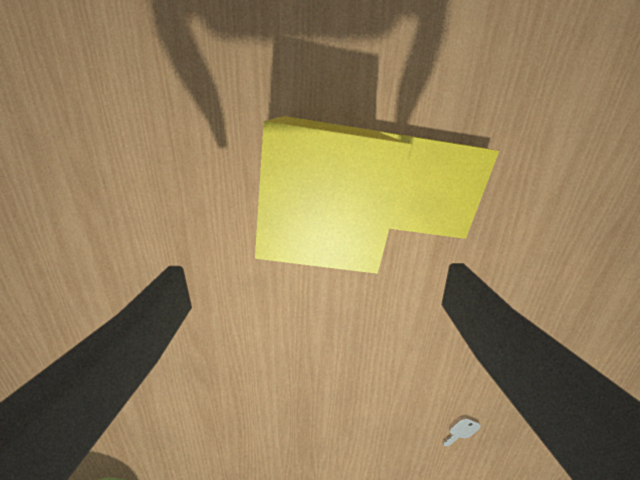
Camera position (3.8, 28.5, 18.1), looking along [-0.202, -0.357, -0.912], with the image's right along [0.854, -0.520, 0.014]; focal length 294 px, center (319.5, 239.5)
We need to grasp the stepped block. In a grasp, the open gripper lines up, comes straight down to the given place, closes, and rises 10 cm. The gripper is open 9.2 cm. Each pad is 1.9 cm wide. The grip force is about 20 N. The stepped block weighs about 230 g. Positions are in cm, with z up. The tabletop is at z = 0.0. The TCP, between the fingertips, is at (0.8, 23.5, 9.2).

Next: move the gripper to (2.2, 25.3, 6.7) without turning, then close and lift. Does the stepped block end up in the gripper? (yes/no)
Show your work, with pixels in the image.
Open fingertips: (209, 205) and (435, 203)
Their height above the table: 6.7 cm
Way in: clear.
The fingers overlap it by 0.4 cm from their tips.
Width at the pads: 5.5 cm
Once gripped, the pads press on it about 10° from head-on.
Weight: about 230 g
Center of mass: (345, 184), 1.2 cm horizontally from the middle of where it's gripped
The pads can hold that.
Answer: yes

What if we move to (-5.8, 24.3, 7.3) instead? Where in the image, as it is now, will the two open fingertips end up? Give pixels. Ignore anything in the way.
(80, 316) and (284, 313)

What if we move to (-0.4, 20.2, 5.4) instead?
(242, 301) and (418, 299)

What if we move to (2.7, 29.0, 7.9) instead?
(131, 114) and (420, 113)
